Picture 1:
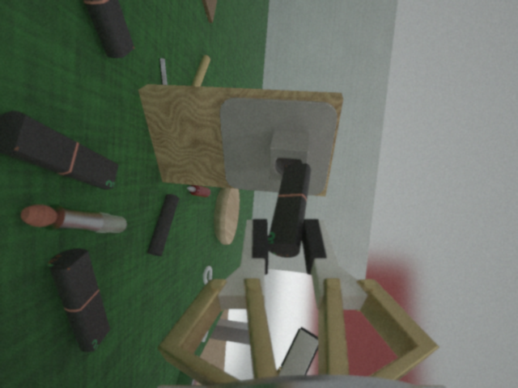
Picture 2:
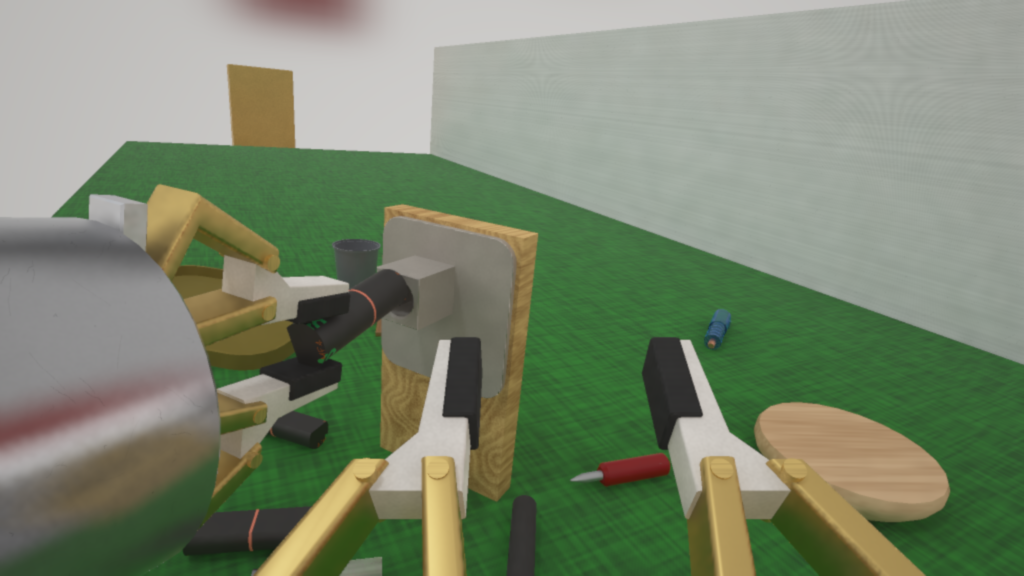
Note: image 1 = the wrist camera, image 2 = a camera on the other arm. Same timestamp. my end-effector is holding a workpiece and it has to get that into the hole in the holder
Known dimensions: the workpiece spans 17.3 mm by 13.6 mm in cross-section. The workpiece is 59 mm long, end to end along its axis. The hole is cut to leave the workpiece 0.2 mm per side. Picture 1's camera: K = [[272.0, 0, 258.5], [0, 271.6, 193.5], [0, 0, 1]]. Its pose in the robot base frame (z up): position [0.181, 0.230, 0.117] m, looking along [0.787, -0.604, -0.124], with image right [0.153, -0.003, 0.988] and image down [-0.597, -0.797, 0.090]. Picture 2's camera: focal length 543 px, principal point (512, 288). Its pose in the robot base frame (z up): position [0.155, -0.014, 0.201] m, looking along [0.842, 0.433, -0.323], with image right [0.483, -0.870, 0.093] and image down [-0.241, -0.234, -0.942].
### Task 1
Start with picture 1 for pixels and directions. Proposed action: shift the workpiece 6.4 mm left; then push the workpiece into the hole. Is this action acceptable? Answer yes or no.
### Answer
No. Tilt the workpiece's rear end 4 degrees right and 11 degrees towards the camera, pivoting on its tip. Twist it 16 degrees clockwise, as seen from its rear end. Then make that move, and slide it straight in.
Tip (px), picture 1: (297, 169)
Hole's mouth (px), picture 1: (288, 166)
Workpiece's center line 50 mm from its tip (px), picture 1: (285, 234)
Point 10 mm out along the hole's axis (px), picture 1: (286, 174)
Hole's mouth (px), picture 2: (396, 298)
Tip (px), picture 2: (390, 287)
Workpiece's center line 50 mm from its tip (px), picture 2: (320, 335)
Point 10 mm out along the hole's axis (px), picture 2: (381, 304)
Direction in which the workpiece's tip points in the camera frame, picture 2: [0.31, -0.35, 0.89]
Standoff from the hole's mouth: 4.2 mm
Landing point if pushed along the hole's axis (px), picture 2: (396, 285)
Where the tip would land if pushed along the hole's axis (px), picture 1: (297, 166)

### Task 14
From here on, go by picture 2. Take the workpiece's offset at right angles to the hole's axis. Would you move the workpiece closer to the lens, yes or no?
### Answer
No

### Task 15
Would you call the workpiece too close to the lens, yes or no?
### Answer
Yes
